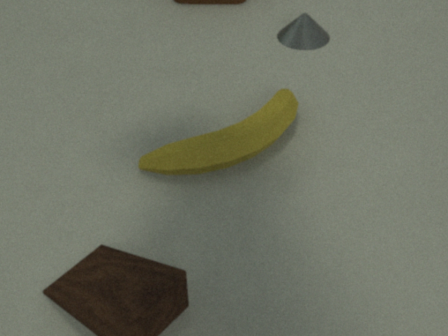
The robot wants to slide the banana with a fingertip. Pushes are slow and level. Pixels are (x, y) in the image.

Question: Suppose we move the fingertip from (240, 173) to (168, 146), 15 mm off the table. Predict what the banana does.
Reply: It slides, and turns clockwise by about 25° (seen from above).
